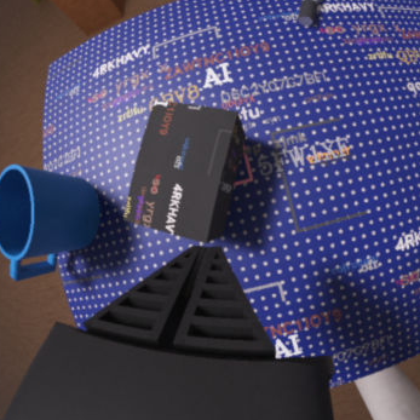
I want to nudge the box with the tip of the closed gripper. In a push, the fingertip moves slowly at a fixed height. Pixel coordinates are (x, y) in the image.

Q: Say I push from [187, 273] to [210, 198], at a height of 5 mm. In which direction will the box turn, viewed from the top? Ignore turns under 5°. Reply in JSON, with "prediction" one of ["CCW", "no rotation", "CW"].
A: {"prediction": "CCW"}
